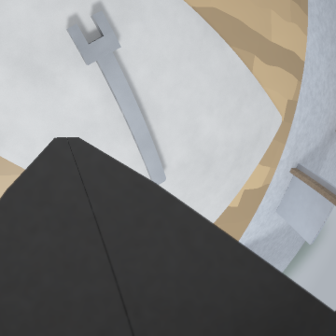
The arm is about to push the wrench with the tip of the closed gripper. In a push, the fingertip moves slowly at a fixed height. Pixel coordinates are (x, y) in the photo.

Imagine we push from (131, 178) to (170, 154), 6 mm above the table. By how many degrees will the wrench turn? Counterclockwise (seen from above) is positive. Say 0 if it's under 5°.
18
